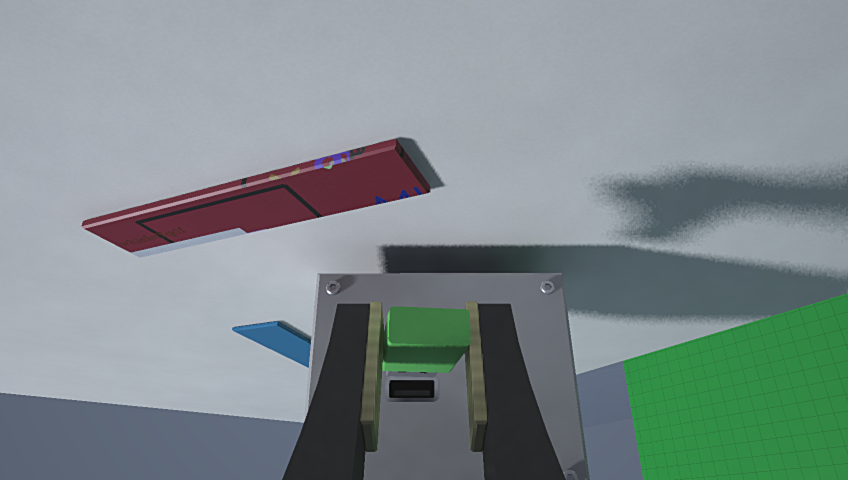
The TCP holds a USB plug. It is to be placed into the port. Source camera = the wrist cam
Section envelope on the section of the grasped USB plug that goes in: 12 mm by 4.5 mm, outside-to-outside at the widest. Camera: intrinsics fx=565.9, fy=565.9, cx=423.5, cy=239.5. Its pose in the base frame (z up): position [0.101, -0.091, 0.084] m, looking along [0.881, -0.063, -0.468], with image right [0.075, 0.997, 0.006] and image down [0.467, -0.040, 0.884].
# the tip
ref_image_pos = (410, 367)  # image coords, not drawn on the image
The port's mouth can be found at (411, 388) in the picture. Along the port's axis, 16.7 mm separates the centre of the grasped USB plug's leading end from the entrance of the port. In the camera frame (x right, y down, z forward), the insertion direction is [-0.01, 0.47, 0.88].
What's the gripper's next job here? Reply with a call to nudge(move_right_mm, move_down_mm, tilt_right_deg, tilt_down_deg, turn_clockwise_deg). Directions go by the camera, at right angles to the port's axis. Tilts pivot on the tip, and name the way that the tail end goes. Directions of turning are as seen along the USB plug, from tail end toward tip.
nudge(0.1, 1.3, -7, -3, 0)

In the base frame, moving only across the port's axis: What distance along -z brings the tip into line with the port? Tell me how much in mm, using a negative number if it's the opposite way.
-1

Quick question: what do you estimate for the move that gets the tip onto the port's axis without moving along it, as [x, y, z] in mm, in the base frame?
[0.0, 0.1, 1.3]

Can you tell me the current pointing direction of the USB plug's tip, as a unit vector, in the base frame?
[0.98, -0.19, -0.05]

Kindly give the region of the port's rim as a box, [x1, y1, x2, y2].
[388, 379, 434, 398]

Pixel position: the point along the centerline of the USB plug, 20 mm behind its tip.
(420, 347)

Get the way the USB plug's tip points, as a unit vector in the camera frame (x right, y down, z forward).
[-0.12, 0.42, 0.90]

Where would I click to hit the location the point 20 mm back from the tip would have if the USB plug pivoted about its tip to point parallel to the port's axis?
(409, 343)

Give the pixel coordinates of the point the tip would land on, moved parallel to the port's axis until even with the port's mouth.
(411, 384)

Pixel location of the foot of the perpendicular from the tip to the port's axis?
(411, 373)

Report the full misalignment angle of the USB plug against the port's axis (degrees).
7
